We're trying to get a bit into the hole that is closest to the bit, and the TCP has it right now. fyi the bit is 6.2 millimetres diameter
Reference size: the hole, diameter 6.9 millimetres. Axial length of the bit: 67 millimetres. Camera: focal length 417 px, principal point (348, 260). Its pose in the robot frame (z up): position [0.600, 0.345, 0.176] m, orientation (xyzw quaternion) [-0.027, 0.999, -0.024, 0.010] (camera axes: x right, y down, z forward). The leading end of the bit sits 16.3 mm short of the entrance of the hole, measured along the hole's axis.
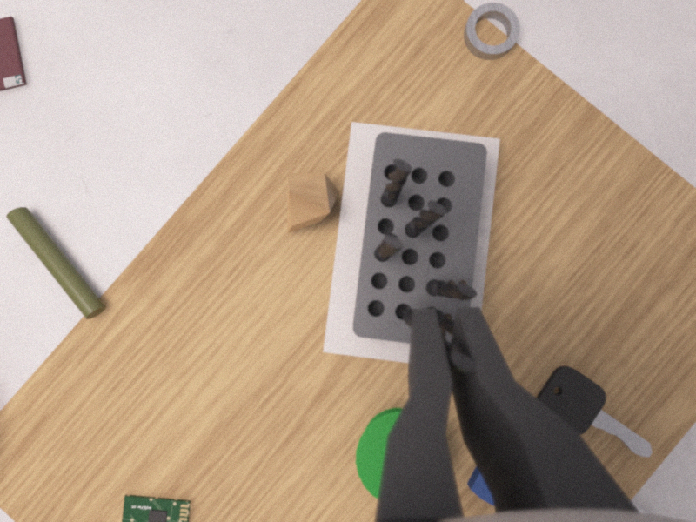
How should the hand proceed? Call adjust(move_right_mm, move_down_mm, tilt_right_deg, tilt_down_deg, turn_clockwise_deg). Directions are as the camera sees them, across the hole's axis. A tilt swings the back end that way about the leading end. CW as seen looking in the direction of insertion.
adjust(-0.9, -0.7, -2, -3, 0)
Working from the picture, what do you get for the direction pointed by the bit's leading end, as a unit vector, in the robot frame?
[0.03, -0.05, -1.00]
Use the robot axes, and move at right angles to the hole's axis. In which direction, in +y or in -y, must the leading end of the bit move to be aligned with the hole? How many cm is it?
-y, 0.1 cm
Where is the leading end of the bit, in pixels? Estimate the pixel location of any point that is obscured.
(410, 316)
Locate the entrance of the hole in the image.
(403, 311)
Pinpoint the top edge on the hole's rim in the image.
(403, 303)
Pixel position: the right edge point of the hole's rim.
(411, 311)
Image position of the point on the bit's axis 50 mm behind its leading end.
(443, 344)
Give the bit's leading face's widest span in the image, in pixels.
13 px
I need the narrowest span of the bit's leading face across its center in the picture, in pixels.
13 px
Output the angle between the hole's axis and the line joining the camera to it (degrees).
8°
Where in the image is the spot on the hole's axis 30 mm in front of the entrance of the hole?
(413, 318)
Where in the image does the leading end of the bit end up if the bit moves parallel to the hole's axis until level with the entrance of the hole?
(405, 313)
